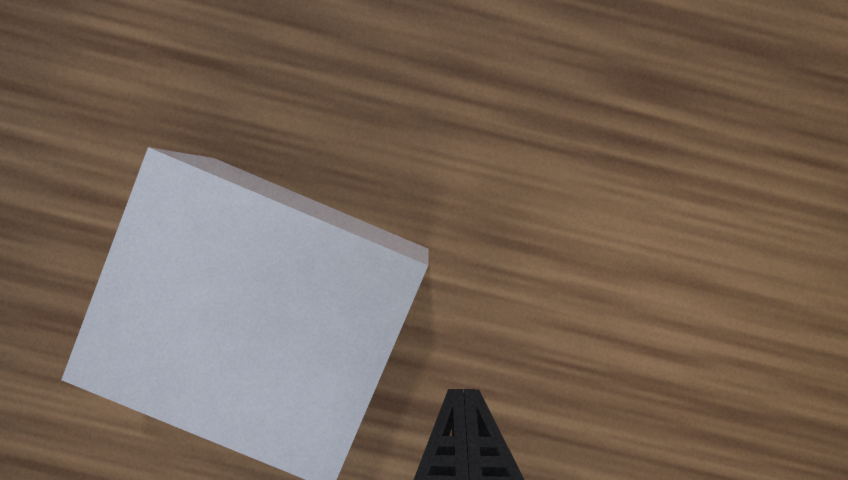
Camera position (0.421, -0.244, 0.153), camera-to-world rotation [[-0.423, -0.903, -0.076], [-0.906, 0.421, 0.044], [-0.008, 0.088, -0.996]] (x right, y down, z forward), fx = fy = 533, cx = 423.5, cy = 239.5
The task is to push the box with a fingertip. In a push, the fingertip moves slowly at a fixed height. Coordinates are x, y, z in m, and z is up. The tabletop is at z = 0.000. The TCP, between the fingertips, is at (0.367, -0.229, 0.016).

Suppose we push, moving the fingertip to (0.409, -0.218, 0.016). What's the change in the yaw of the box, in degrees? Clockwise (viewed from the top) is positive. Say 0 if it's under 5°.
-14

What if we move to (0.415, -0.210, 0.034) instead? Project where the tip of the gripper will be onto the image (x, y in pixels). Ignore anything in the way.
(303, 279)

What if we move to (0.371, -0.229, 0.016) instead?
(457, 390)

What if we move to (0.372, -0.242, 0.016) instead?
(499, 364)

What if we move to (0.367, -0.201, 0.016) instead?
(368, 443)
